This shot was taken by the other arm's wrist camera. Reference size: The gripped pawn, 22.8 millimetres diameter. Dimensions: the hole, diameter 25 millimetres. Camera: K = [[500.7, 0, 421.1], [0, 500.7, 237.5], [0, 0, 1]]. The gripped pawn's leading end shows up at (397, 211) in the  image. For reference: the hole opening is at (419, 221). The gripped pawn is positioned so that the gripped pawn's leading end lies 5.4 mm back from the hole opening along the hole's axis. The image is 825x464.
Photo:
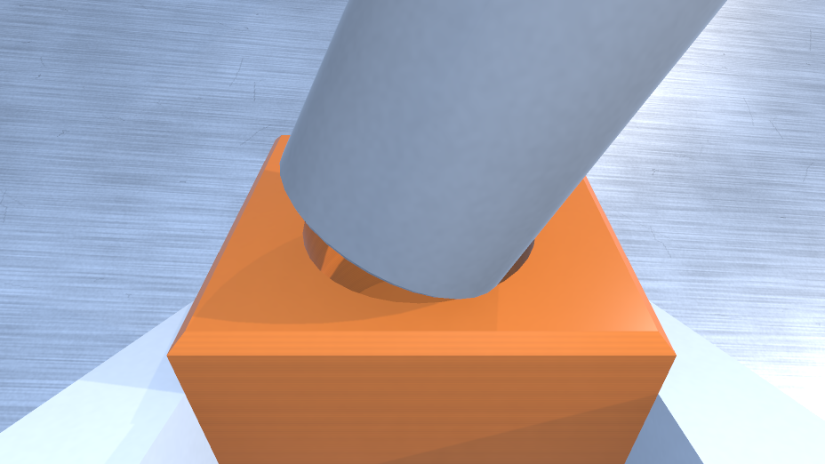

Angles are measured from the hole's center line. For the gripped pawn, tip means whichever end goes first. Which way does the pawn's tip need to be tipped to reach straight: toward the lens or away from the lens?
Away from the lens, by 3°.
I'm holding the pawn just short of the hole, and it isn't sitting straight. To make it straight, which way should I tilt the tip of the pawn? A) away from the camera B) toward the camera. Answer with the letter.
A
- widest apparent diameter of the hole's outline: 232 px
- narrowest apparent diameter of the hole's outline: 138 px
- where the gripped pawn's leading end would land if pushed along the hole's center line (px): (399, 255)
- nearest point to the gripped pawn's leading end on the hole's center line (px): (419, 178)
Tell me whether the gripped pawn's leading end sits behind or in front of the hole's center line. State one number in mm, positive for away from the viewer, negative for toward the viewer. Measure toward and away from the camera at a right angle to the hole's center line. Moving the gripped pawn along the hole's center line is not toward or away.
-5.8
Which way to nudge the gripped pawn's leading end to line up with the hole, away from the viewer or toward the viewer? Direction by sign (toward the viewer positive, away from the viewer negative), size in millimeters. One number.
-5.8
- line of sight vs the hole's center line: 54°
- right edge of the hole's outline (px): (532, 219)
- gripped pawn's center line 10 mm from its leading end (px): (452, 120)
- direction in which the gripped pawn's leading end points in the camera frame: [-0.48, 0.73, 0.48]
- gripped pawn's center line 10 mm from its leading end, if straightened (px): (393, 109)
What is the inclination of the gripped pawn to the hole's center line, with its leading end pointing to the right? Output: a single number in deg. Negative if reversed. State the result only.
-29
